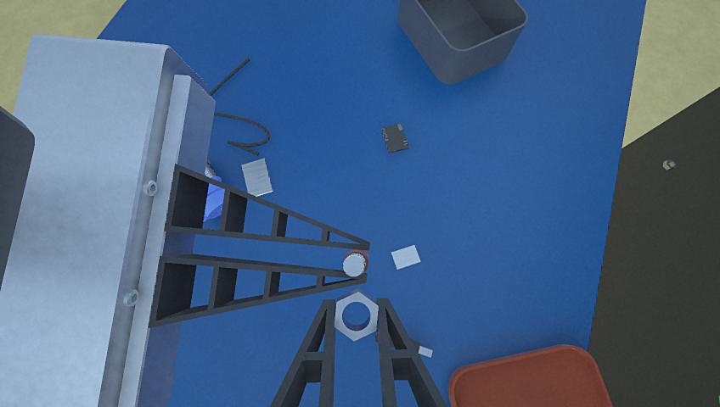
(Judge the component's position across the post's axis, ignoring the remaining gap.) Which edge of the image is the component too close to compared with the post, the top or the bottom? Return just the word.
bottom
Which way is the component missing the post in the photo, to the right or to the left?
It's missing it to the right.
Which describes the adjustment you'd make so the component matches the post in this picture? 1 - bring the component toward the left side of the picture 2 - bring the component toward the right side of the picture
1
